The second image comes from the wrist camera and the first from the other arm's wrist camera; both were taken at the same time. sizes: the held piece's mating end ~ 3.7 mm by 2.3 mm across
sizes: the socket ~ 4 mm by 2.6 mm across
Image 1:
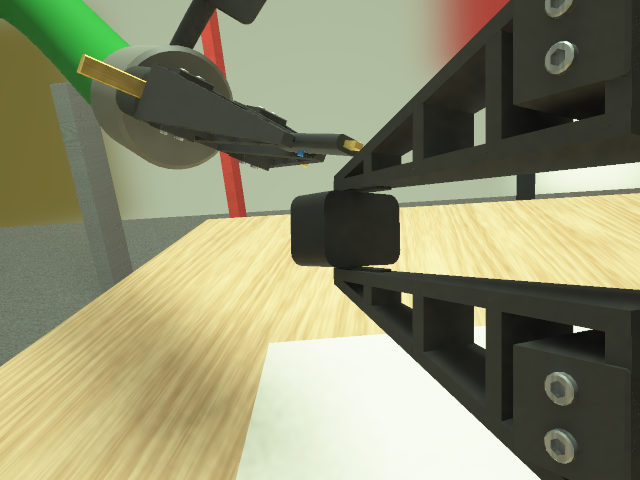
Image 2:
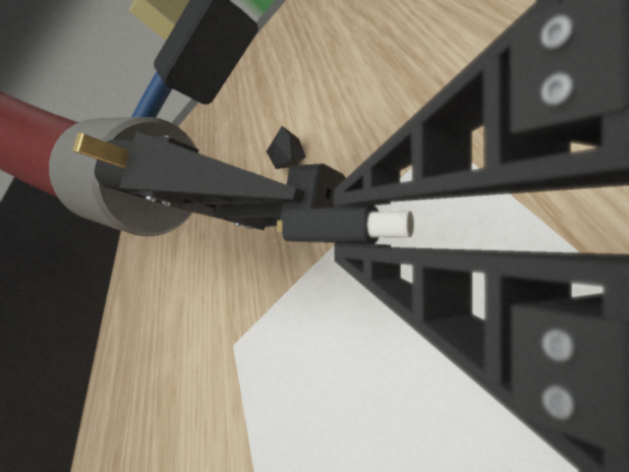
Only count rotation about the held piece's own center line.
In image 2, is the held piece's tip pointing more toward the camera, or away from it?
away
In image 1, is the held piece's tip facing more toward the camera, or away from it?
toward
